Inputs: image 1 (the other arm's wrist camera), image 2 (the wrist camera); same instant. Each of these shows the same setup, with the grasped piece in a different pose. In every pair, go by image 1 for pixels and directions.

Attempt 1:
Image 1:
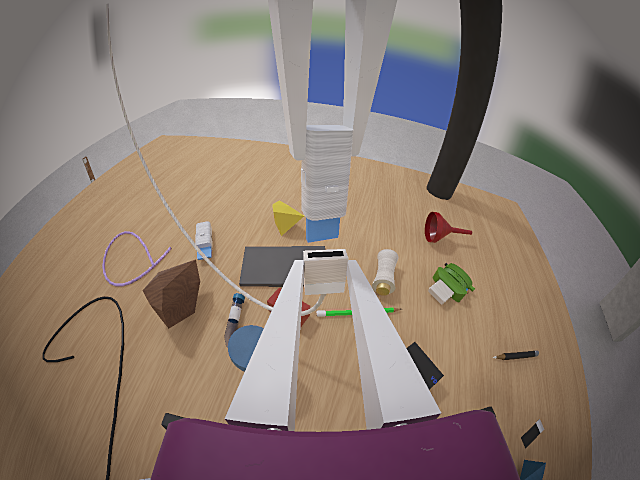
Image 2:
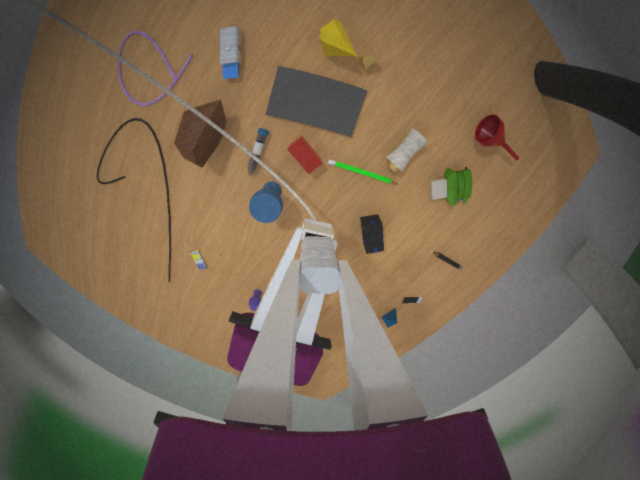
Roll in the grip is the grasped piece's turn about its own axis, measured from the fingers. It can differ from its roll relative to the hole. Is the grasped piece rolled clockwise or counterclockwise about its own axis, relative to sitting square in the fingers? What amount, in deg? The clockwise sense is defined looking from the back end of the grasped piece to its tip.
0.0°
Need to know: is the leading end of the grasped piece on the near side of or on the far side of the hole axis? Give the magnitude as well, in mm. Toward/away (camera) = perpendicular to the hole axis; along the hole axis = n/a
3 mm to the far side
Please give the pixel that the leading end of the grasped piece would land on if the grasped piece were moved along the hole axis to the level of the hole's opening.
(321, 251)
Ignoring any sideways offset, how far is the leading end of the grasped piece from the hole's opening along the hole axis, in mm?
10 mm

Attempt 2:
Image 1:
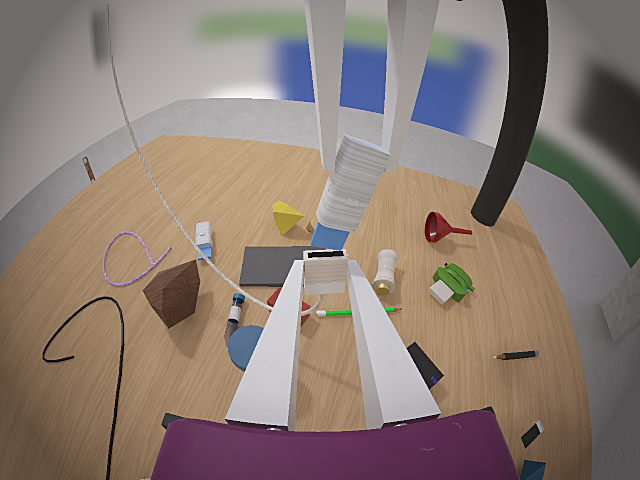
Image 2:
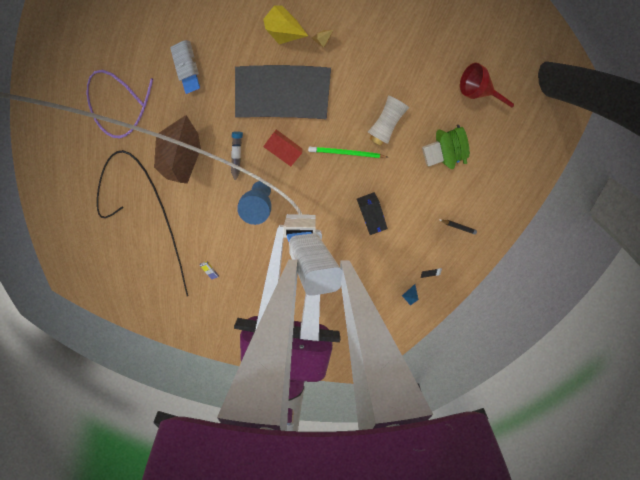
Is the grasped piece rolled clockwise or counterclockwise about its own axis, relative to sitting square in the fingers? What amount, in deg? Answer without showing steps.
0.9° counterclockwise
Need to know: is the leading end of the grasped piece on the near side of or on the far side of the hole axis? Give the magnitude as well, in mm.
1 mm to the far side
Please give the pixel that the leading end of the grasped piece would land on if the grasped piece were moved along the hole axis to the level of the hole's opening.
(325, 253)
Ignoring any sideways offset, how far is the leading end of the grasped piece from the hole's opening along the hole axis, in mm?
5 mm

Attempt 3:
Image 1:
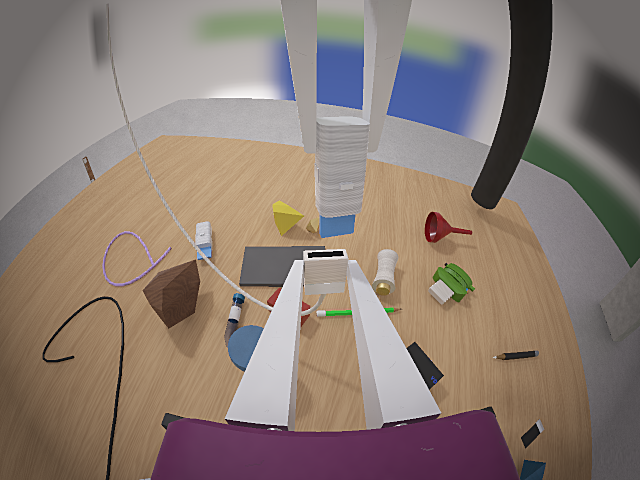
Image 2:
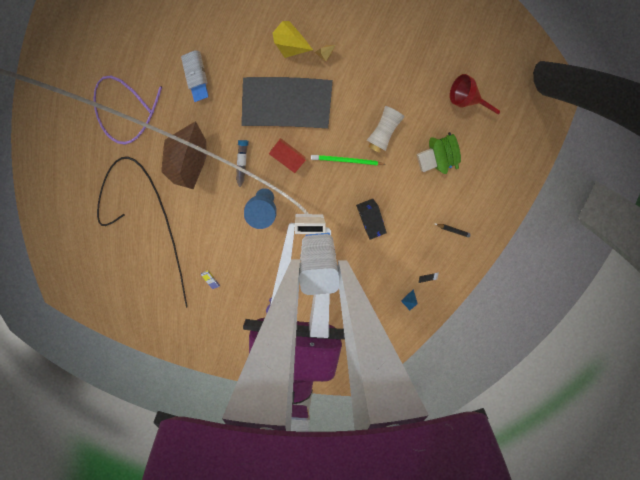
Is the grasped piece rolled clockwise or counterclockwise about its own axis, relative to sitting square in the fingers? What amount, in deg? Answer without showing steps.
7.0° counterclockwise
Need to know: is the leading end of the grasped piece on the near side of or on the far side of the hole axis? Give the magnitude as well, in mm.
1 mm to the far side
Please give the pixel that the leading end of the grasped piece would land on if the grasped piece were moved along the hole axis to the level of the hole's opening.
(335, 254)
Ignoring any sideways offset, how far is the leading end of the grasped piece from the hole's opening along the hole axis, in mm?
16 mm
